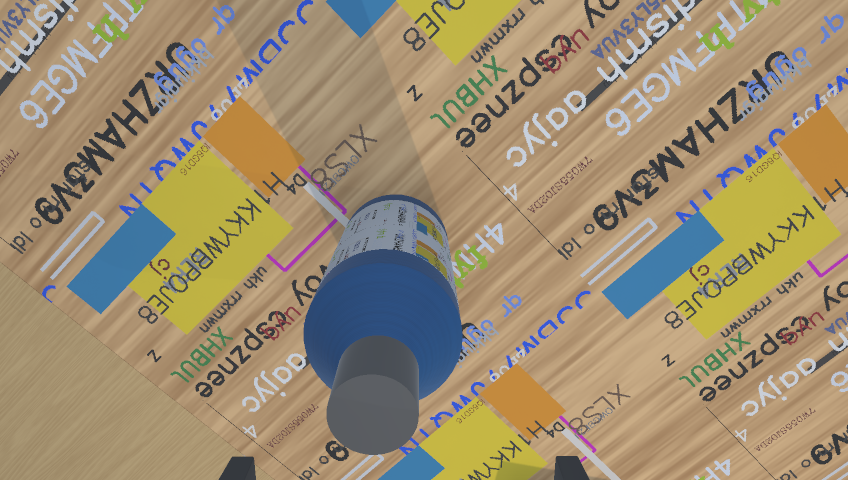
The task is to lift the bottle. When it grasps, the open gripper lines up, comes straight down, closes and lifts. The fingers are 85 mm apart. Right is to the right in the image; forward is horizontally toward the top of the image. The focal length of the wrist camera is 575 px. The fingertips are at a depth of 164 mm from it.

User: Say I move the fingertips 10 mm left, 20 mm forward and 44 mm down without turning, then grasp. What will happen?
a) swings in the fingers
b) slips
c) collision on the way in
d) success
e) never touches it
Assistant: d

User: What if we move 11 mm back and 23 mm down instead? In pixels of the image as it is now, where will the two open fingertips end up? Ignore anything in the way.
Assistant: (278, 458) and (536, 458)
